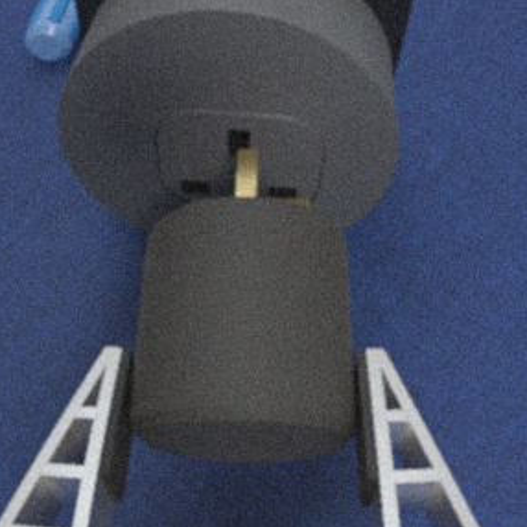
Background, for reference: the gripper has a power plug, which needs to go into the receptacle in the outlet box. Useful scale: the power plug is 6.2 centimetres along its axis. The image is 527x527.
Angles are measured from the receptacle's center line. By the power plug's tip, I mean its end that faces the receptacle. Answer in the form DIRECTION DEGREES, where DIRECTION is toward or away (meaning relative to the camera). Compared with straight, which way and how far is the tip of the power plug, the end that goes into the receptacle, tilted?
toward 4.4
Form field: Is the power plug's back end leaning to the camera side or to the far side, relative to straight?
The back end leans 4.4° to the far side.
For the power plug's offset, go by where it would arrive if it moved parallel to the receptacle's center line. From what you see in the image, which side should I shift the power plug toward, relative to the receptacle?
The left
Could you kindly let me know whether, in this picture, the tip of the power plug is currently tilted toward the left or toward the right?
The tip is tilted toward the left.
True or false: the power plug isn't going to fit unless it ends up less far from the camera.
False
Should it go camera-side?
No.
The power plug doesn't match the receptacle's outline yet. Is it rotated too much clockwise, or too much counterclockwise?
It's rotated too much counterclockwise.
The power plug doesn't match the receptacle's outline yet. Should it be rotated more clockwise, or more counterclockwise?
It should be rotated more clockwise.
